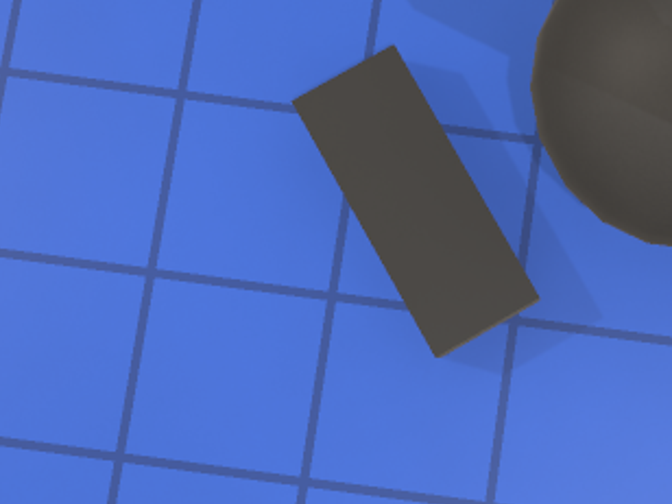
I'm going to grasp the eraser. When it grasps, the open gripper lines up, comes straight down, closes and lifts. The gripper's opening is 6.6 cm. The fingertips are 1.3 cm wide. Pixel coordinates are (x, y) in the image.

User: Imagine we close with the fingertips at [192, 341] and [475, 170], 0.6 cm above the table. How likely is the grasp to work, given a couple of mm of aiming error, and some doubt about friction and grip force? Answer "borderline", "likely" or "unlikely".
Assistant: borderline
